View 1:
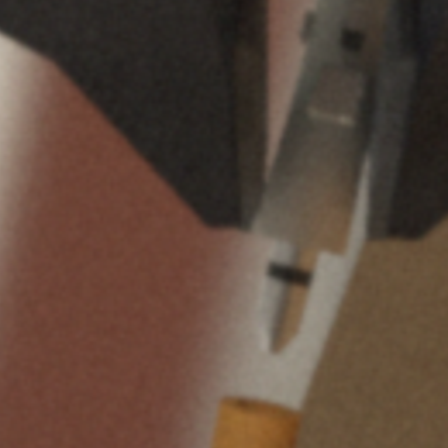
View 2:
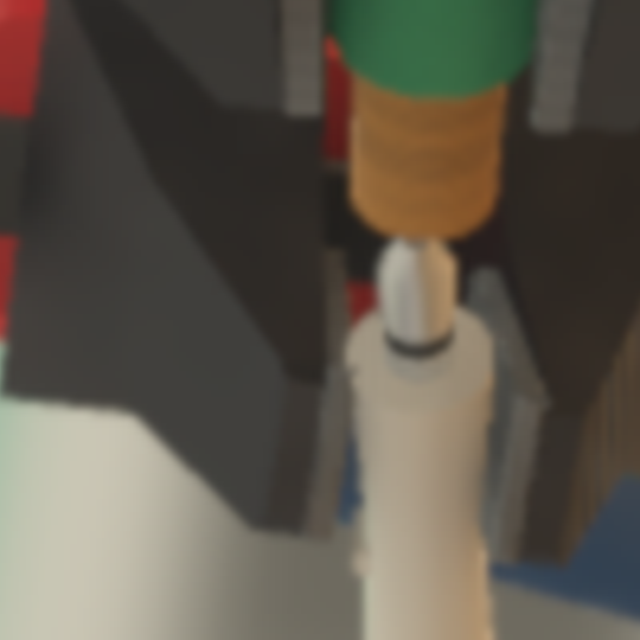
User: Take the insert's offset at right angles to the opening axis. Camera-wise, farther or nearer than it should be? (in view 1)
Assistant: Nearer

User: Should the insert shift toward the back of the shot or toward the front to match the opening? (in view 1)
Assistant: Toward the back

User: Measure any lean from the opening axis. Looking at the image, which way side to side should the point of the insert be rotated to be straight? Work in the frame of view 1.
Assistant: Right

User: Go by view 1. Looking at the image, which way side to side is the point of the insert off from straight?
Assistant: Left
